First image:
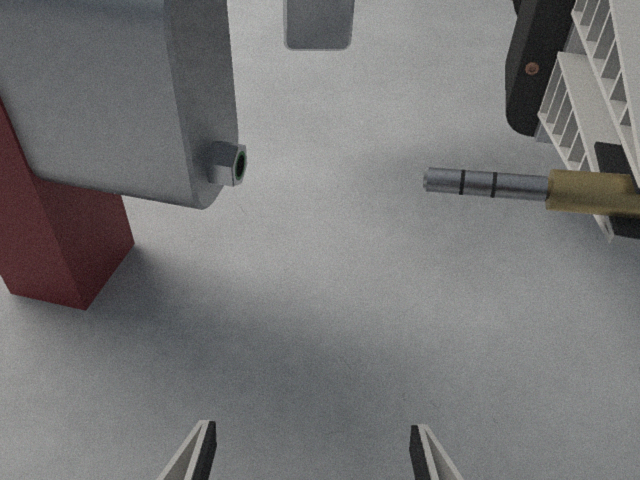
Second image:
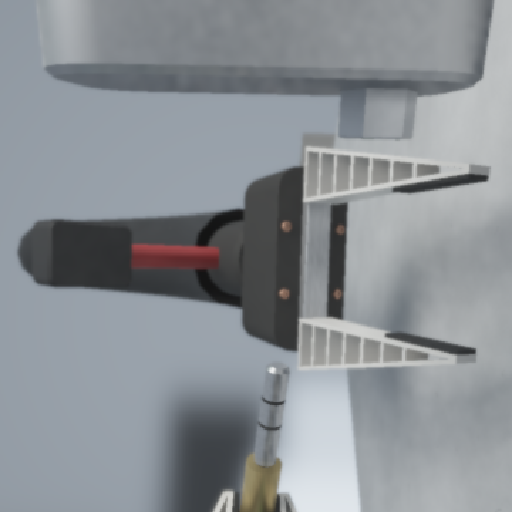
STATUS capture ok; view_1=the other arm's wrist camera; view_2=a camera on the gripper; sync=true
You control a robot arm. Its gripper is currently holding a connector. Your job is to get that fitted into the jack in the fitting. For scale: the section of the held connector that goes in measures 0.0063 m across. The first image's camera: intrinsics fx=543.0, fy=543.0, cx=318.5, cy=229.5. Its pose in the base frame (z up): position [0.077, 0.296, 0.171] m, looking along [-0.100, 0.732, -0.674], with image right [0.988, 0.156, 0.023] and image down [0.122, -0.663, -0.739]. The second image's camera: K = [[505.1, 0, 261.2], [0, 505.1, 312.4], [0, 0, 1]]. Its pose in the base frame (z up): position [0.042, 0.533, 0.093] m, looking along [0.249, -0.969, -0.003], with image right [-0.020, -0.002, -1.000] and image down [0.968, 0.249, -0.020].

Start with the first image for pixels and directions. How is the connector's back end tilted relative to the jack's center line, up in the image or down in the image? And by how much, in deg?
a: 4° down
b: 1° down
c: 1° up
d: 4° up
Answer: d

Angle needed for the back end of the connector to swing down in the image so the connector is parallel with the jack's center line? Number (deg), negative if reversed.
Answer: 4

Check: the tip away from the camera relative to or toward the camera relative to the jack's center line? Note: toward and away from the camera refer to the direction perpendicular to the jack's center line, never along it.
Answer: Toward

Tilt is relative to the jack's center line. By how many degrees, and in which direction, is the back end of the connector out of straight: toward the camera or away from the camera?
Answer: 4°, toward the camera

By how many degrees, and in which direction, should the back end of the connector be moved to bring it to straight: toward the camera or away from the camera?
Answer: 4°, away from the camera
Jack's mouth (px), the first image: (240, 165)
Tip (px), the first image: (423, 179)
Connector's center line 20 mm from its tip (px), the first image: (506, 185)
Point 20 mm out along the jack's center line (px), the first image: (302, 176)
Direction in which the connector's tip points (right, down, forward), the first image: [-0.97, -0.11, 0.23]
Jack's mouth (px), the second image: (375, 138)
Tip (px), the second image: (278, 365)
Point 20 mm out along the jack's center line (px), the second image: (366, 240)
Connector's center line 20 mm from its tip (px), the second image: (268, 431)
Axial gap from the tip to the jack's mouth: 55.8 mm
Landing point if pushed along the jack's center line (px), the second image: (286, 136)
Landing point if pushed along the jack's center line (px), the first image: (217, 145)

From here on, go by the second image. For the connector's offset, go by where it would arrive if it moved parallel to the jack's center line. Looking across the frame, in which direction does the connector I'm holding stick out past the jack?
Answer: To the left.

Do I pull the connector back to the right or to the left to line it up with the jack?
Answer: right
